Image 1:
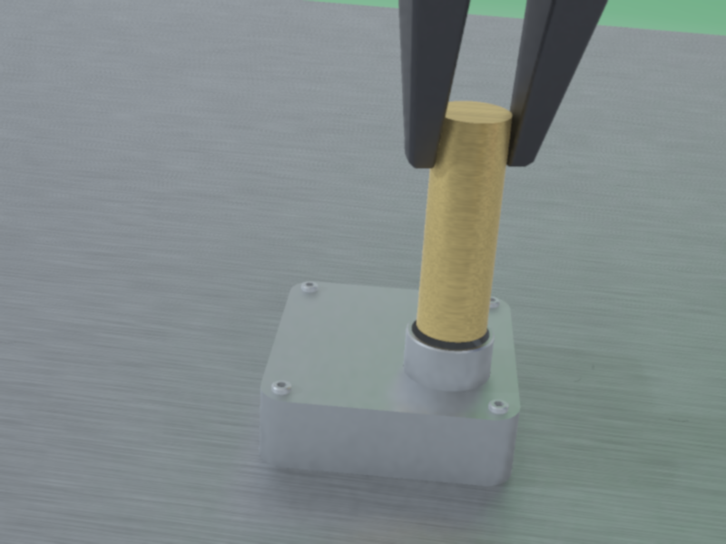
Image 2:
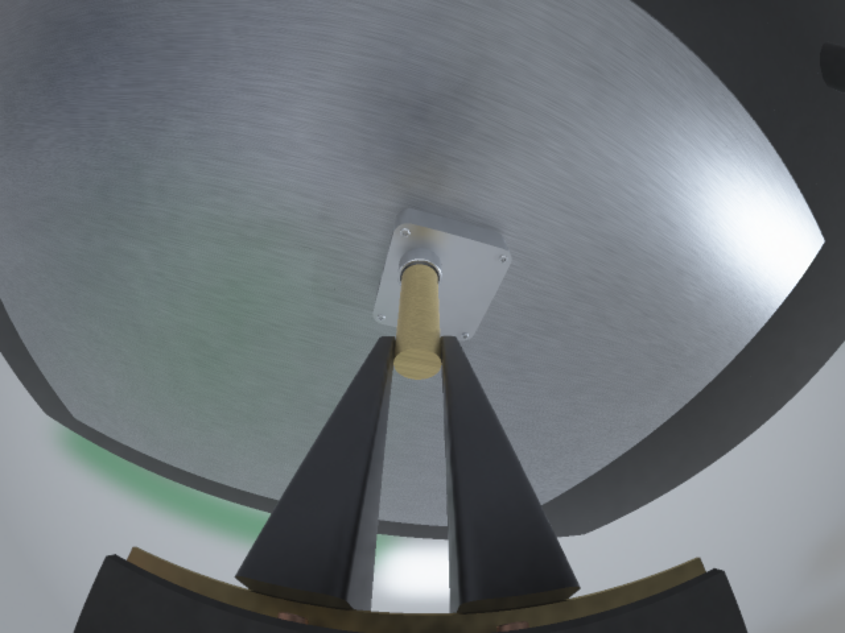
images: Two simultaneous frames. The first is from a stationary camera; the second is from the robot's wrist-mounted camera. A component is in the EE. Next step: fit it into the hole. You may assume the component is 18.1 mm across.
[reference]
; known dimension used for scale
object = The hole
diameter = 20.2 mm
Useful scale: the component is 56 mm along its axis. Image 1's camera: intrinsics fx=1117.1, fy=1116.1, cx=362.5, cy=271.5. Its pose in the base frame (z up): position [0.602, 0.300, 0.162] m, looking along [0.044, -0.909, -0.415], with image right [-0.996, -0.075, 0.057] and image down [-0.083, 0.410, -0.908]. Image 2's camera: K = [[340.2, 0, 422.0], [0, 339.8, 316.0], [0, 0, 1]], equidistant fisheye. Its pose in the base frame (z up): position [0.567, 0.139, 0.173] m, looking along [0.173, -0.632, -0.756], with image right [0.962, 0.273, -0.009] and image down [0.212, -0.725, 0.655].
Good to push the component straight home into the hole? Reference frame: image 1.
Yes. It's lined up and straight, so slide it straight in.
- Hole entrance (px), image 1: [450, 330]
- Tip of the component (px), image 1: [451, 325]
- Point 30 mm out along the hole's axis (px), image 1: [461, 222]
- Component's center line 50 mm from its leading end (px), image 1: [470, 138]
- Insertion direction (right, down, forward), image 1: [-0.06, 0.91, 0.41]
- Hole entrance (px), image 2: [419, 278]
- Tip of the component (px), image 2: [419, 279]
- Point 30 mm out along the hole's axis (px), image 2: [418, 317]
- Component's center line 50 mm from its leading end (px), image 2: [417, 352]
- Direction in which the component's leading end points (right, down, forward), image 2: [0.01, -0.65, 0.76]
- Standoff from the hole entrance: 1.9 mm
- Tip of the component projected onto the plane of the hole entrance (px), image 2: [419, 277]
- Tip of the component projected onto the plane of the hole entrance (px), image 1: [451, 331]
